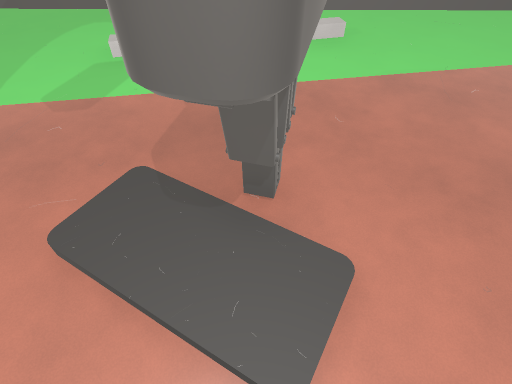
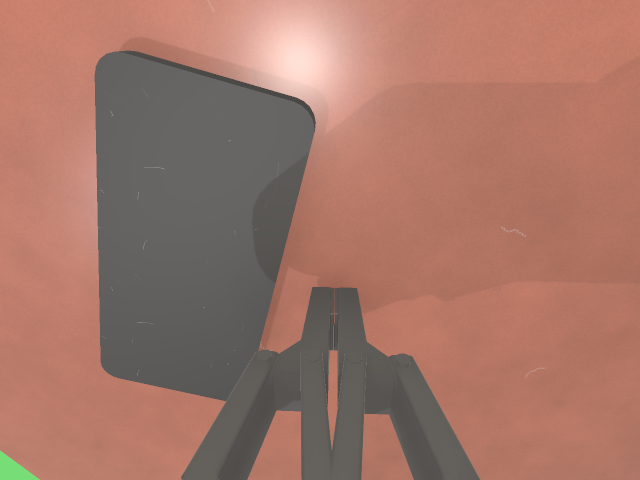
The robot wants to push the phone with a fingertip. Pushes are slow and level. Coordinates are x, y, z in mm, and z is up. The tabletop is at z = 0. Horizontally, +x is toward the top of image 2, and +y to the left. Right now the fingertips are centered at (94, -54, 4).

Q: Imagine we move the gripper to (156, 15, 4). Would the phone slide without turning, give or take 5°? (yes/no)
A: no

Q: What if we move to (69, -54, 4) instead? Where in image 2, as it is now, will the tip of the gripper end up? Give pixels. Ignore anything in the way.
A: (333, 349)

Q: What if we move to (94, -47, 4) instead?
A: (316, 305)

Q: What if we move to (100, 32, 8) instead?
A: (128, 294)

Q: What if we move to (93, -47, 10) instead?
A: (316, 316)
